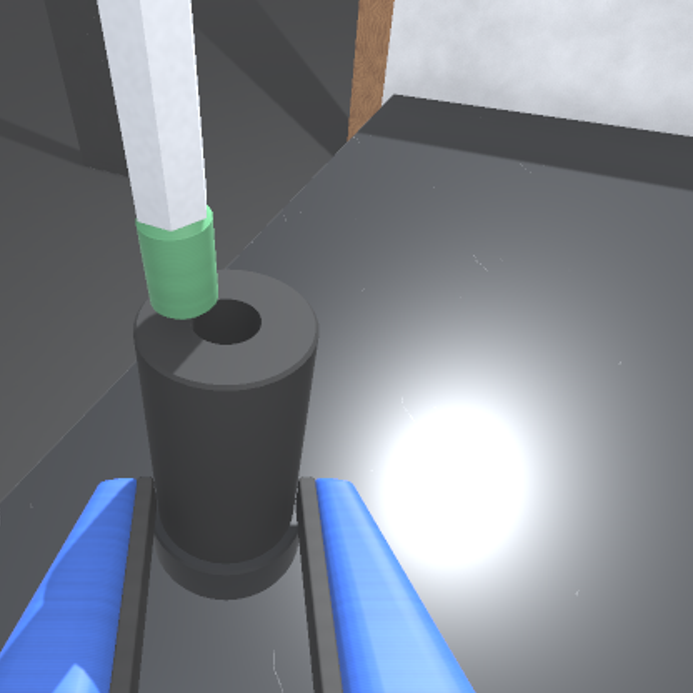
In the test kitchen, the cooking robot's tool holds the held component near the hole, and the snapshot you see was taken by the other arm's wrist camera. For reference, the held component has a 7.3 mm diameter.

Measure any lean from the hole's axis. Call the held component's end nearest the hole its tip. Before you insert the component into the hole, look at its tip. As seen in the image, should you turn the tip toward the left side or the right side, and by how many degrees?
The left side, 3 degrees
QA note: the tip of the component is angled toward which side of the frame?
Right
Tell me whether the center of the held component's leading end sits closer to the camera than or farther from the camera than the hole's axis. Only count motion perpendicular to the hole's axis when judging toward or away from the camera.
Farther
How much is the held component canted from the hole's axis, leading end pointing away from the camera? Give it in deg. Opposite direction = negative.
3
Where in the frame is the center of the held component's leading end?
(185, 302)
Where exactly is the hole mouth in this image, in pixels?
(226, 320)
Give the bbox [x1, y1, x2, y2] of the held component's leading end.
[160, 286, 209, 319]
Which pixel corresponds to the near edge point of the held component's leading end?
(185, 319)
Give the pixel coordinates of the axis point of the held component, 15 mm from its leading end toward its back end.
(168, 175)
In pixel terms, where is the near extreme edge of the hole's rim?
(227, 344)
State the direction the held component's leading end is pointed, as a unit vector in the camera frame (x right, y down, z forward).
[0.05, 0.68, 0.73]
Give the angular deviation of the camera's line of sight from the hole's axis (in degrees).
50
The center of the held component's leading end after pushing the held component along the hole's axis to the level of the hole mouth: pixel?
(186, 316)
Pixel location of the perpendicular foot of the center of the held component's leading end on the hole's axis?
(226, 306)
